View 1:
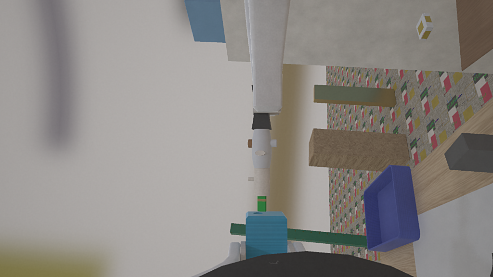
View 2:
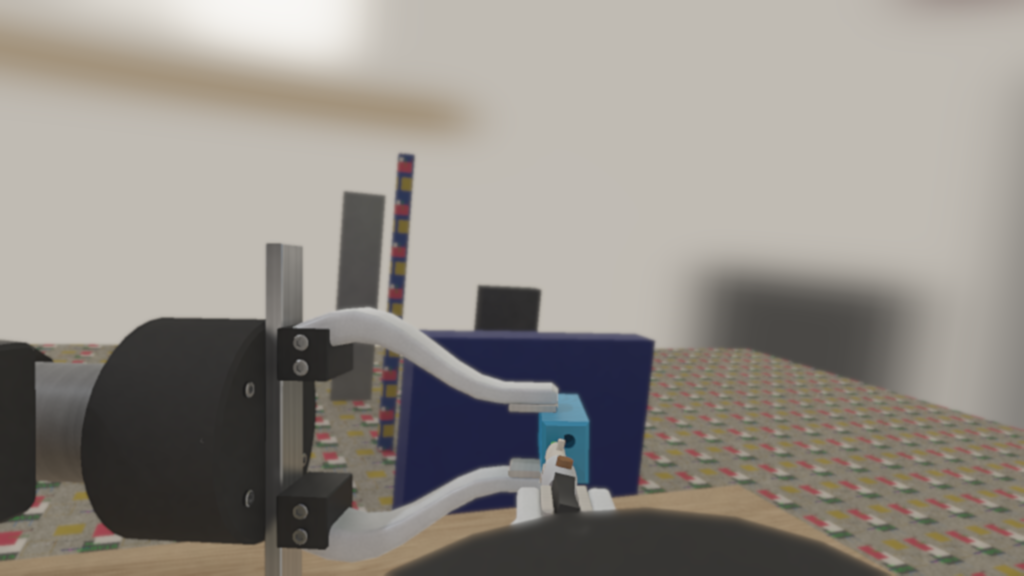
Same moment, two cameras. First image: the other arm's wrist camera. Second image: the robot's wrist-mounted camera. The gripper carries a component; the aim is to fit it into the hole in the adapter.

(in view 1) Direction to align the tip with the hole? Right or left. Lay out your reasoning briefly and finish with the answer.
Tip at (261, 211), hole at (257, 213)
Gap along the axis ≈ 1.8 mm
Pushed straight in, it lands at (261, 214)
Its miss has a component of 4.1 px right
Scale that way ≈ 2.11 px/mm
Offset = 4.1 / 2.11 = 1.9 mm
Answer: Left
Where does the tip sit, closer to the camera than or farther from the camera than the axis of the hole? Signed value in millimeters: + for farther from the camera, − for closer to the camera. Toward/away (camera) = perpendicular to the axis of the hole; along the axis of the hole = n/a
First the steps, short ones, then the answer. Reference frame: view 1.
View 1: tip at (261, 211), hole at (257, 213)
View 2: tip at (553, 448), hole at (568, 441)
Let g be the gap along the axis, d the offset away from view 1's camera, and s the offset to the right in view 1
s ≈ 1.9 mm
In view 1 it looks 1.0 mm out along the axis: 0.98 g + 0.18 d = 1.0
In view 2 it looks -4.7 mm across the axis (right is positive): 0.95 d - 0.3 s = -4.7
Solving: g = 1.8 mm, d = -4.3 mm
Answer: -4.3
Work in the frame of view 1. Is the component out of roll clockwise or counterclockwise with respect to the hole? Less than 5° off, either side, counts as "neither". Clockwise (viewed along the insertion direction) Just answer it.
Clockwise
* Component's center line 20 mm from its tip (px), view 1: (261, 168)
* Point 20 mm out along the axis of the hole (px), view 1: (257, 171)
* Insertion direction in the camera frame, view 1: [0.00, 1.00, -0.06]
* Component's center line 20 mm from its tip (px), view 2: (557, 468)
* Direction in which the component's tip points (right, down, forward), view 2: [0.02, -0.02, 1.00]
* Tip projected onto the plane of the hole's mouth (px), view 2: (553, 446)
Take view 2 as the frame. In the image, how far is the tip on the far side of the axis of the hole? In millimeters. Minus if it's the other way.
0.8
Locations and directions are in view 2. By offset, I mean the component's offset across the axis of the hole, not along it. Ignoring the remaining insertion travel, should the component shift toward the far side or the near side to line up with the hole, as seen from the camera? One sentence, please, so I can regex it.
It should shift toward the near side.
